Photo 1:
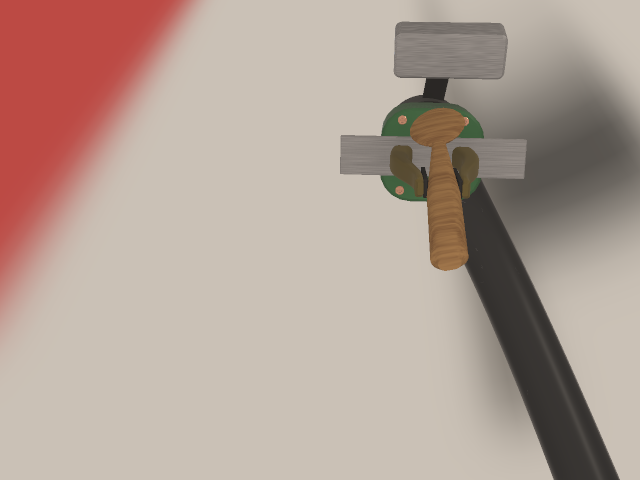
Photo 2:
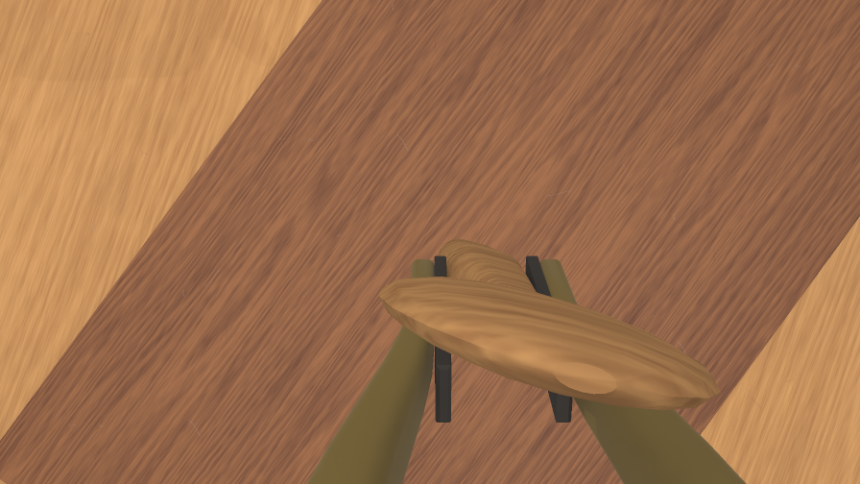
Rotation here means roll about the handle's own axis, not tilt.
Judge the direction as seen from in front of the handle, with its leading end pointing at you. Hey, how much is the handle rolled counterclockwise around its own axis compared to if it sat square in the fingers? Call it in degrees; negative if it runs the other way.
14
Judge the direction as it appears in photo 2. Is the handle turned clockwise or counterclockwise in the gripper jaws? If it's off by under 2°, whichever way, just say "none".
clockwise
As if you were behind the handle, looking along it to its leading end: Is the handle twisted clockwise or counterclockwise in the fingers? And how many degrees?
clockwise, 14°
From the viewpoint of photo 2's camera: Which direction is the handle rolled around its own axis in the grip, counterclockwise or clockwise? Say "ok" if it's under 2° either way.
clockwise
